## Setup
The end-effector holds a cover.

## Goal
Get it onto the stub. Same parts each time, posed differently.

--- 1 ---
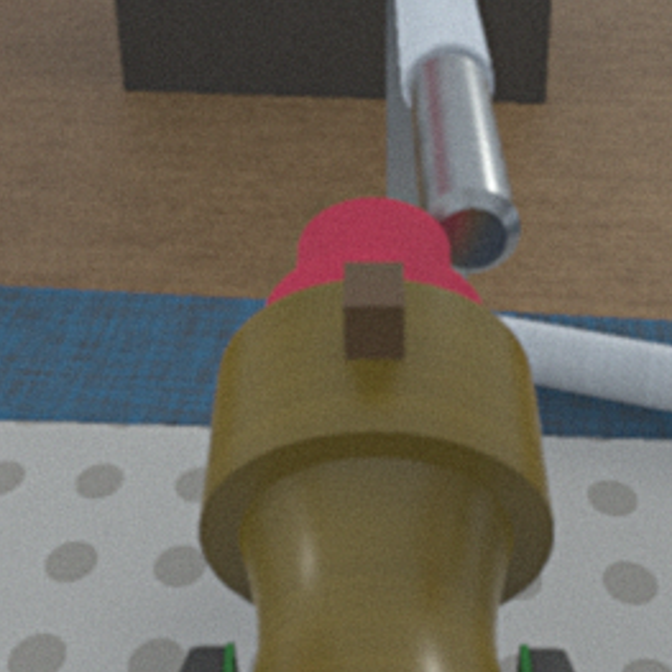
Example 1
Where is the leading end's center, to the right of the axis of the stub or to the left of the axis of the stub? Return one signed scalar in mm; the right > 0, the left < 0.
-14

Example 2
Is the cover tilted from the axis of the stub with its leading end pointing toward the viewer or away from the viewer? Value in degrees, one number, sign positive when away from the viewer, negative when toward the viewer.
-12
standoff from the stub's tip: 2 mm

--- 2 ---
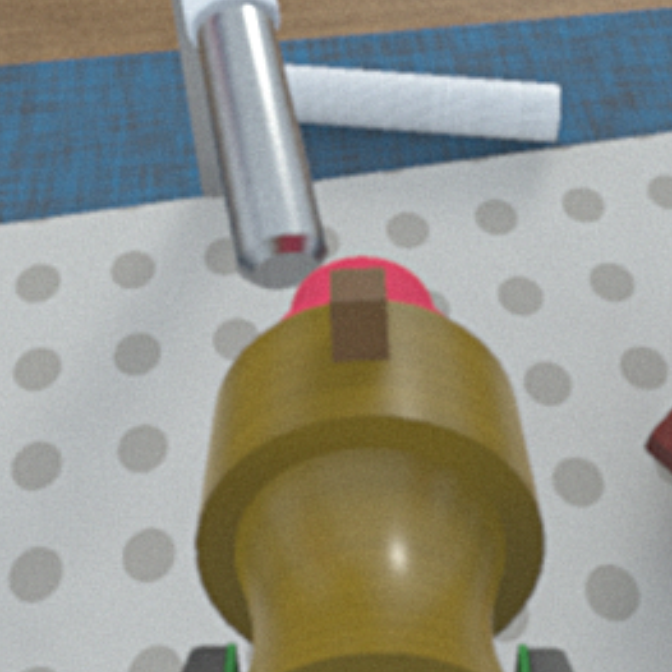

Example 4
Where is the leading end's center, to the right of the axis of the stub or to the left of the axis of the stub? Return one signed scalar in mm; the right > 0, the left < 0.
9

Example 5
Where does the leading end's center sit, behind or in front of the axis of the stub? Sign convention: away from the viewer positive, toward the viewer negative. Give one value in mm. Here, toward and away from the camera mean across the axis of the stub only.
-1

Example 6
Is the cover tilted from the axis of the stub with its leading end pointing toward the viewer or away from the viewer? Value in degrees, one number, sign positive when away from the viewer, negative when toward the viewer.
27
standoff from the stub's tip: 11 mm

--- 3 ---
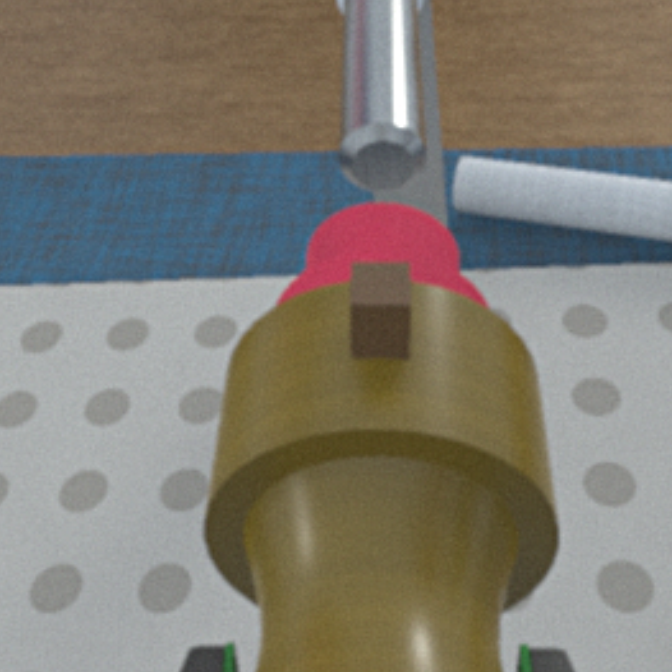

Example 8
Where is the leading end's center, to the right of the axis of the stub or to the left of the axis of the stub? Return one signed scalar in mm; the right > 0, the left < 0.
0

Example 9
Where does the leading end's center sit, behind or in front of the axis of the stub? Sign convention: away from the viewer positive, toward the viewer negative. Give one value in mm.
-3

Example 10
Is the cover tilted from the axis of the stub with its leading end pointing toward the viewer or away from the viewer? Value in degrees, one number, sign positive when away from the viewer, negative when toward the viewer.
0
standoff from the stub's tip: 24 mm

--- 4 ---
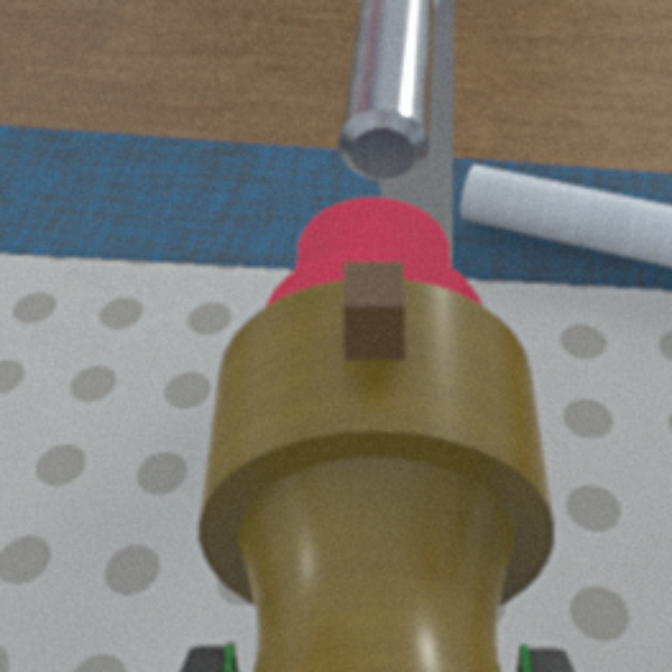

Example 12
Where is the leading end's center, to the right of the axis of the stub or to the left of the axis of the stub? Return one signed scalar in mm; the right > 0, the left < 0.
0

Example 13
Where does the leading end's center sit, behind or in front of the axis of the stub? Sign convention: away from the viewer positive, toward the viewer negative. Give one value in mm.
0

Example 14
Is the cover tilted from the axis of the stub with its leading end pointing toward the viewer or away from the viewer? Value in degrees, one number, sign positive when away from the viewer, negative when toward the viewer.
-2
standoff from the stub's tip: 22 mm

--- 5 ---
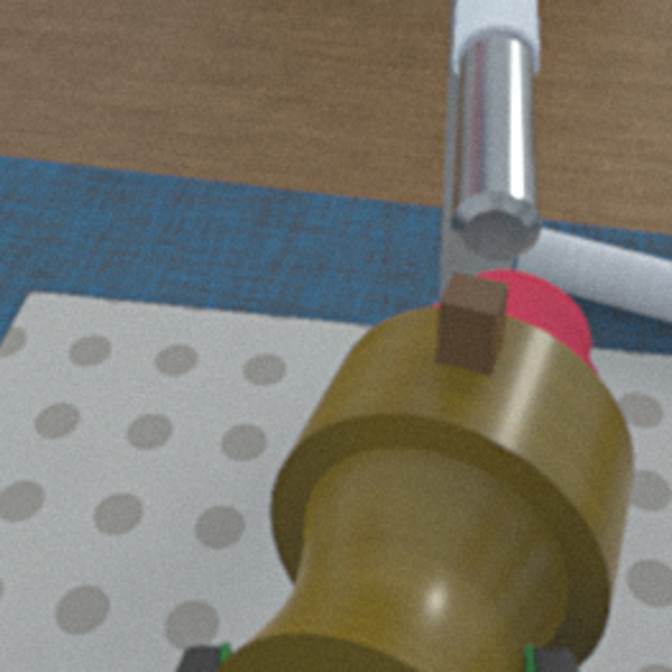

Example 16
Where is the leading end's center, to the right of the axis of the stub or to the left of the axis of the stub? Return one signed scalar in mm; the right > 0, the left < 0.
3

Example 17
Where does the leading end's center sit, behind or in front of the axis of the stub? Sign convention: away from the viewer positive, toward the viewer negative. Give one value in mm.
1

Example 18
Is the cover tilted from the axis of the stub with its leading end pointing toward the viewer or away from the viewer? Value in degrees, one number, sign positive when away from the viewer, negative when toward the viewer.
10
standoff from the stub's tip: 20 mm
